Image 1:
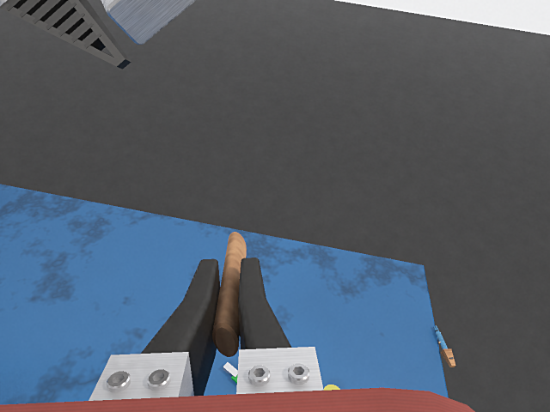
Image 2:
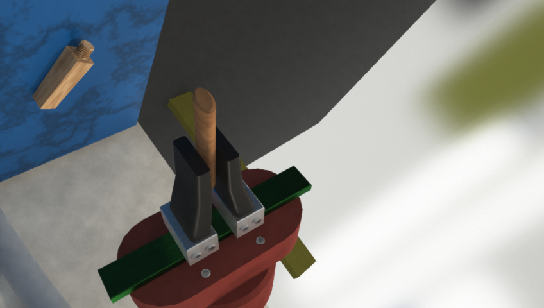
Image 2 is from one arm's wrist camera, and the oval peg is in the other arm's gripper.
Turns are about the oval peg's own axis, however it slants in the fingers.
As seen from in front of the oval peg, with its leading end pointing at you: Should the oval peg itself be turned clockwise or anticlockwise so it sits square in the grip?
anticlockwise
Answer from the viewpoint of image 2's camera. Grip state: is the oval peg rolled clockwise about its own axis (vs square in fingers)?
yes
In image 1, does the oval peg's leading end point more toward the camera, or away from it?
away
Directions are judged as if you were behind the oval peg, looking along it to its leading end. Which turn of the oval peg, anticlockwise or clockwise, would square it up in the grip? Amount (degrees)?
clockwise, 8 degrees
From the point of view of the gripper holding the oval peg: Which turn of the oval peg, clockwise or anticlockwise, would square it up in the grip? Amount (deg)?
clockwise, 8 degrees
